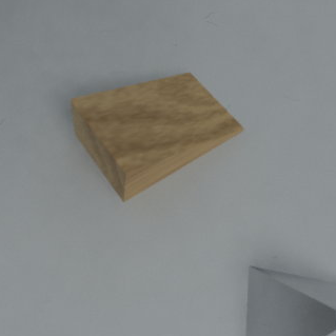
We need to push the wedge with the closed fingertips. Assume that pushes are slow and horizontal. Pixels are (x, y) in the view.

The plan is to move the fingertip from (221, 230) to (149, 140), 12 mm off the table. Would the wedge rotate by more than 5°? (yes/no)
no

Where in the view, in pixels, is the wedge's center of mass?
(144, 131)

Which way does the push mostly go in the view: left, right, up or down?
up
